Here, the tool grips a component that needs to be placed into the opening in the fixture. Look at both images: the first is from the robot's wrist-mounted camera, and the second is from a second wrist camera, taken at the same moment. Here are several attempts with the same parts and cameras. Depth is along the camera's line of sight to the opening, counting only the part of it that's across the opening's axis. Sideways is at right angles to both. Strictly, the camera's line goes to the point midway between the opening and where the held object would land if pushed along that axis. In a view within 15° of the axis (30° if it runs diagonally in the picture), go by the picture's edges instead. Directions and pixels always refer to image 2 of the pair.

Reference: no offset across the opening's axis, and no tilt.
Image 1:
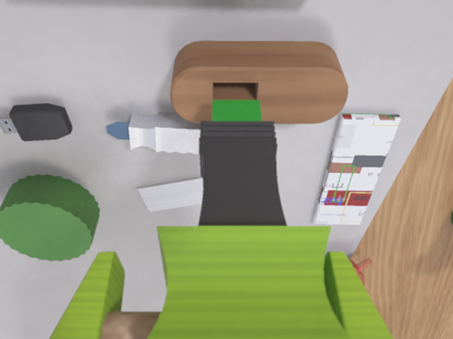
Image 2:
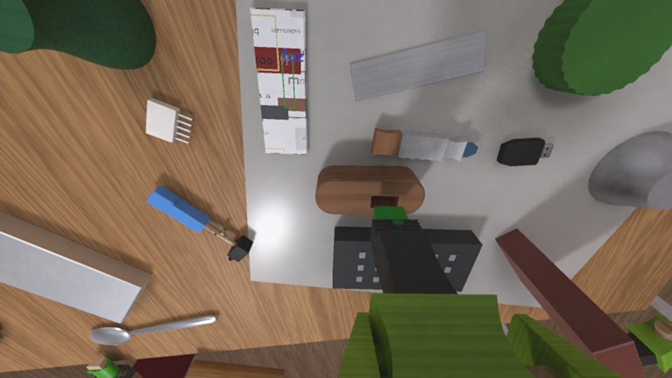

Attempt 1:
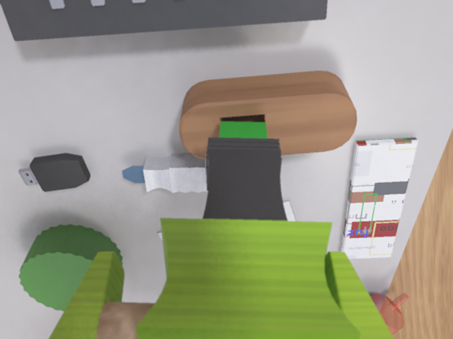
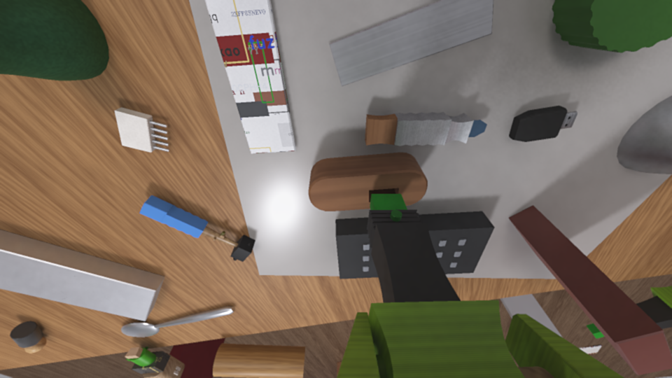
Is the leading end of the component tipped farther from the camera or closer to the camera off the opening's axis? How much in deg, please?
Closer, 2 deg
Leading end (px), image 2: [385, 199]
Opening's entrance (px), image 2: [383, 195]
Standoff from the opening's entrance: 3.4 mm

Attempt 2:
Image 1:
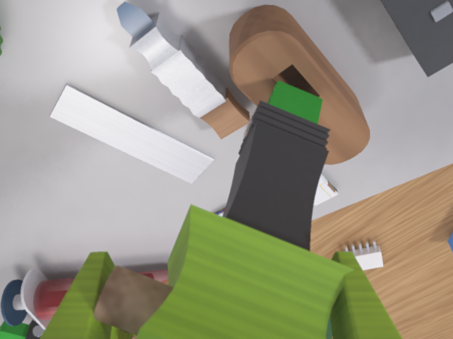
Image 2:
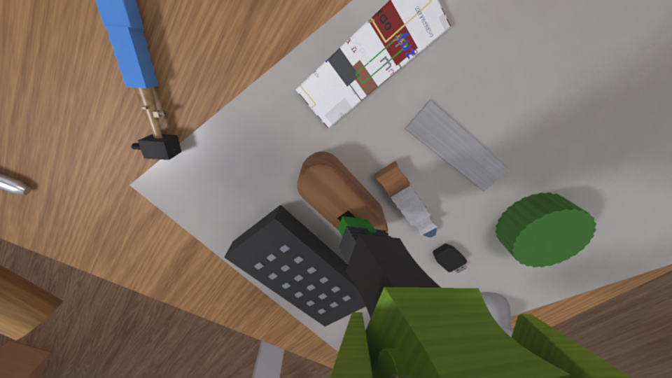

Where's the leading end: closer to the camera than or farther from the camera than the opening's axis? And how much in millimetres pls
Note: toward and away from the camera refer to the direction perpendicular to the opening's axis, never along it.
Closer, 1.7 mm

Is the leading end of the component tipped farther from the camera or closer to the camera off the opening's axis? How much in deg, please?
Farther, 4 deg
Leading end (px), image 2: [352, 223]
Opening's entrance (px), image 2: [351, 222]
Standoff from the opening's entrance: 3.0 mm

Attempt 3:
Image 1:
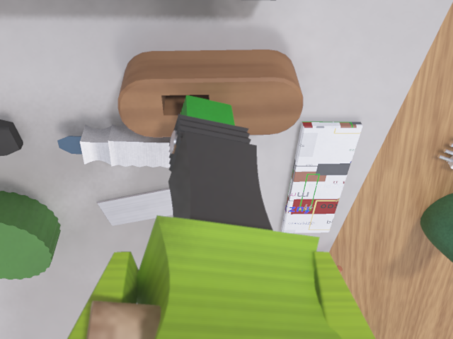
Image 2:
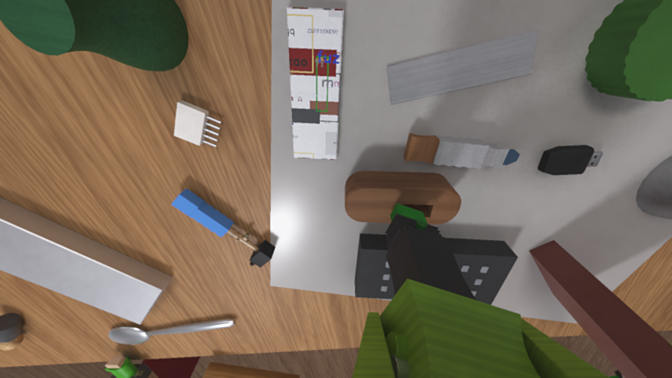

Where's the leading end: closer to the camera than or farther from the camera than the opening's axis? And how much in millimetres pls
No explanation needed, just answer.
Closer, 3.0 mm

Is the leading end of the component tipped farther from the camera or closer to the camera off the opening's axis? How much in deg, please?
Farther, 2 deg
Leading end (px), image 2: [406, 212]
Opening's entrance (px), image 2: [417, 210]
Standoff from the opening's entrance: 2.2 mm

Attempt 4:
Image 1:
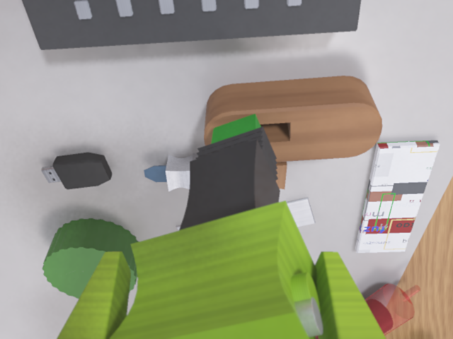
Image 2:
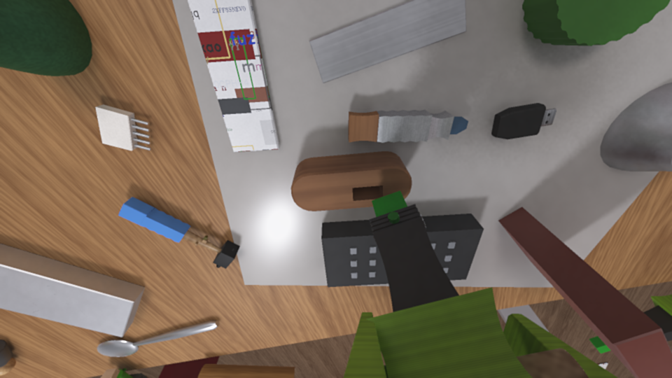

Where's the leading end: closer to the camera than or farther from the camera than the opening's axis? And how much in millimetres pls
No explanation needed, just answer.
Farther, 6.3 mm

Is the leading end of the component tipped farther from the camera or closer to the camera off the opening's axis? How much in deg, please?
Closer, 6 deg
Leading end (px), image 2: [387, 200]
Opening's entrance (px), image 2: [367, 193]
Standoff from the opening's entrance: 2.1 mm

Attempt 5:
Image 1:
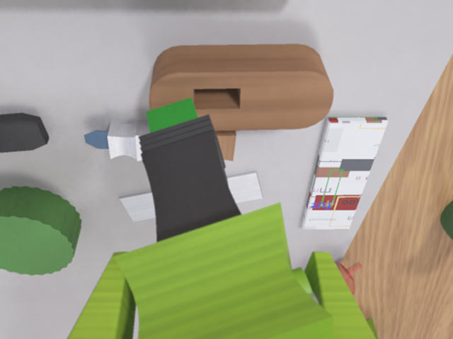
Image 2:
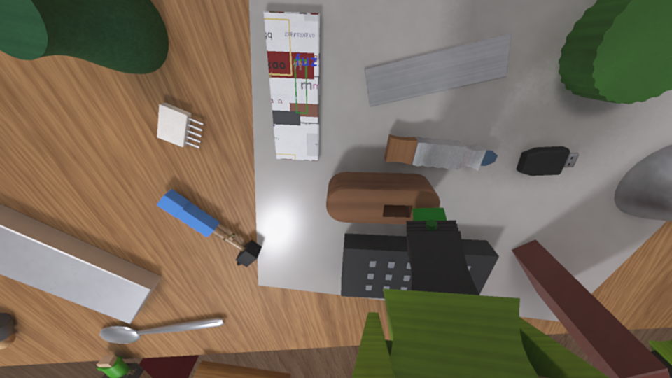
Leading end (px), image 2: [427, 213]
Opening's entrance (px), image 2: [397, 211]
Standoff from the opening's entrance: 4.4 mm
